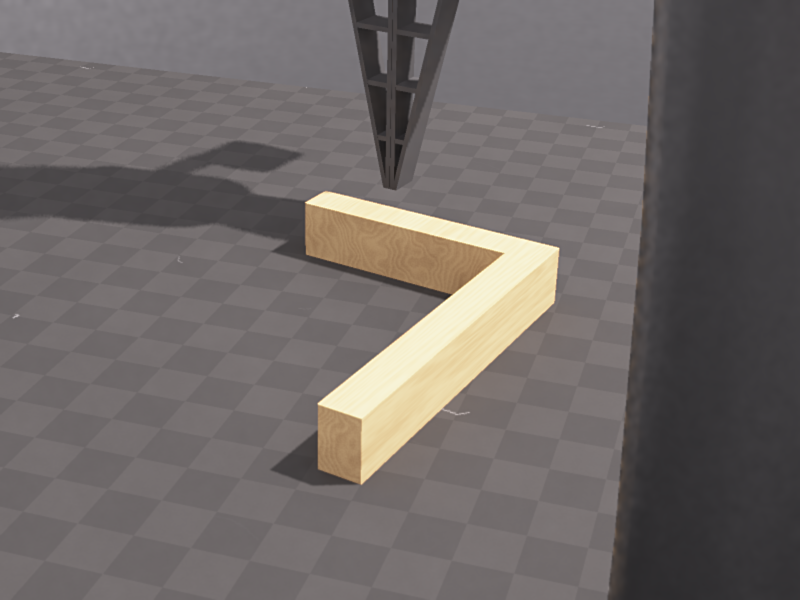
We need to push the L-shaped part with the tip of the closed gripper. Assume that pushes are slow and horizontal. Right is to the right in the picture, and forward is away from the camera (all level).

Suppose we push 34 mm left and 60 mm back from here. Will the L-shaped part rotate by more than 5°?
Yes
